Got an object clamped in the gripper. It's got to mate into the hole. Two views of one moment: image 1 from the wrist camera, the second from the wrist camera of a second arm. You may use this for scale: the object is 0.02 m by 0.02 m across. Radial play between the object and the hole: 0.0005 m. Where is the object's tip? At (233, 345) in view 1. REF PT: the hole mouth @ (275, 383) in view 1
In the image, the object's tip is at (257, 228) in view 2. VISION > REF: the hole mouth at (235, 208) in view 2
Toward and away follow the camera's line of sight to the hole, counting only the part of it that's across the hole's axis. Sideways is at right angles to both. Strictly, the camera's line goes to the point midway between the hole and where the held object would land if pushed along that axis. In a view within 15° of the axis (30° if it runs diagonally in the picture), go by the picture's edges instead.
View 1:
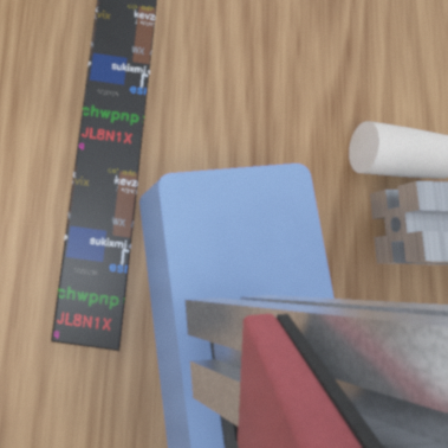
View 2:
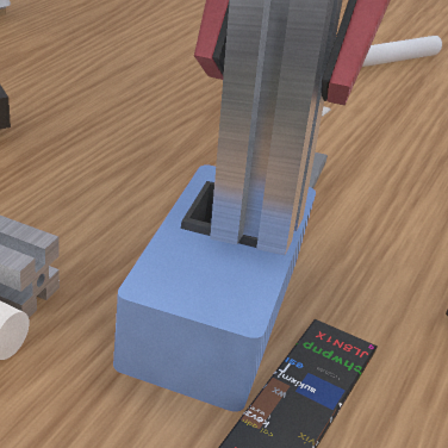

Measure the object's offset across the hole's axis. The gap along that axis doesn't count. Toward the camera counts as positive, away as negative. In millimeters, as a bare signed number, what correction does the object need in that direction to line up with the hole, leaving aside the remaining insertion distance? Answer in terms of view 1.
-11.3

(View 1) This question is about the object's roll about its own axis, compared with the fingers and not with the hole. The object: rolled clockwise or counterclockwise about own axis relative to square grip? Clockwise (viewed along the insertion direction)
Clockwise

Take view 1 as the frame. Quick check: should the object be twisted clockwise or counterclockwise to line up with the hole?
counterclockwise

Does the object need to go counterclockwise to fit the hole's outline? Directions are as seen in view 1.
Yes

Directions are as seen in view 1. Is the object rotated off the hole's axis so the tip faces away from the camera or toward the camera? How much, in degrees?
Toward, 4 degrees

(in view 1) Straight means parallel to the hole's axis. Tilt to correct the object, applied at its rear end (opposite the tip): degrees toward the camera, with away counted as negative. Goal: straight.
4°
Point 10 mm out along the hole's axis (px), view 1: (297, 392)
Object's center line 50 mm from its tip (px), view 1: (401, 392)
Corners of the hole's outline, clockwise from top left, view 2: (210, 183), (279, 199), (263, 236), (189, 218)
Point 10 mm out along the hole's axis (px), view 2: (241, 178)
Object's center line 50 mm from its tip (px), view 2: (282, 42)
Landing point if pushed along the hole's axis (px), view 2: (256, 231)
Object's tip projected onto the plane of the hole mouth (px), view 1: (231, 344)
